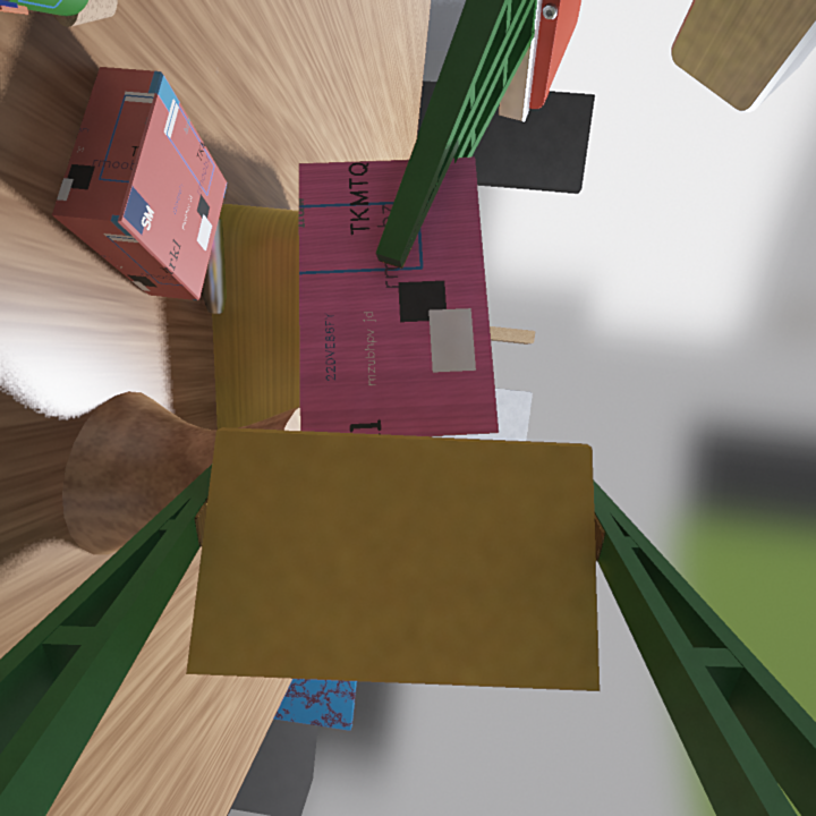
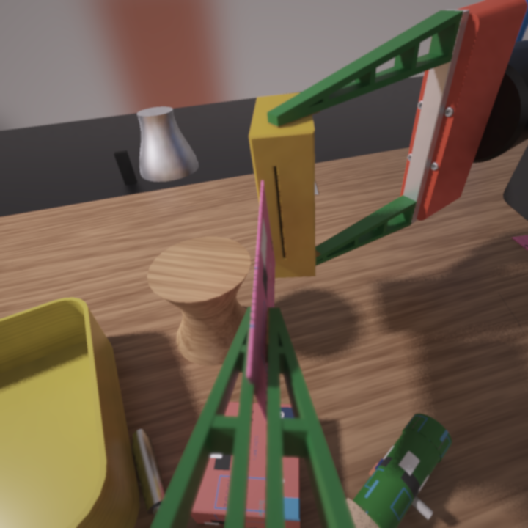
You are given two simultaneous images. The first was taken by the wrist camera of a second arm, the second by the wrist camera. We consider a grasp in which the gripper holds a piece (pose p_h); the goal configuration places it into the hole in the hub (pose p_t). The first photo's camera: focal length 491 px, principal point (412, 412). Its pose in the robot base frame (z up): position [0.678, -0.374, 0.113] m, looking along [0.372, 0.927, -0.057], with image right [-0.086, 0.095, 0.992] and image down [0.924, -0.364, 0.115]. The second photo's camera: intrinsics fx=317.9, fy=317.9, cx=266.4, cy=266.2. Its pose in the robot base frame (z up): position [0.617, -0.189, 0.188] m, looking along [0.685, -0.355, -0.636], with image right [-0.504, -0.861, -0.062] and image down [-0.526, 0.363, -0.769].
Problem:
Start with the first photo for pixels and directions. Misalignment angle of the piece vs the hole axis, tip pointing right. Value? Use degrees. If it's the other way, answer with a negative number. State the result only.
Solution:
5.4
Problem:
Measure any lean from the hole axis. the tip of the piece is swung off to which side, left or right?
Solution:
right
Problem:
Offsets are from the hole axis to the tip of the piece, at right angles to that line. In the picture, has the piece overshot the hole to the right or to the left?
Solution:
It has overshot to the left.
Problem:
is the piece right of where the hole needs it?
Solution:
no
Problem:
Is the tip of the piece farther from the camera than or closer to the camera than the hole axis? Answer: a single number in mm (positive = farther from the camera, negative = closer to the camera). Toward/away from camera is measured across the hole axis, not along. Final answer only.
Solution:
5.6
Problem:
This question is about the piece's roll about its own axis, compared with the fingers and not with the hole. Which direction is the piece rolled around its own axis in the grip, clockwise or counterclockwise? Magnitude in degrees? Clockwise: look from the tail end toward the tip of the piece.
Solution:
Counterclockwise, 8.3°
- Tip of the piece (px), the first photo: (400, 438)
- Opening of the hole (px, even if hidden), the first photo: (409, 445)
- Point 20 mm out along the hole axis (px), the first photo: (412, 371)
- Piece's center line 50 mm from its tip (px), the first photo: (392, 268)
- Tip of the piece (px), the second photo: (269, 226)
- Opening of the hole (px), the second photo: (280, 218)
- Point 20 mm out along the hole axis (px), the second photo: (279, 244)
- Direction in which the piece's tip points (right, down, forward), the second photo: [0.03, -0.76, 0.64]
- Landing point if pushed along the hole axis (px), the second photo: (269, 223)
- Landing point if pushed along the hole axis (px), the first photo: (399, 447)
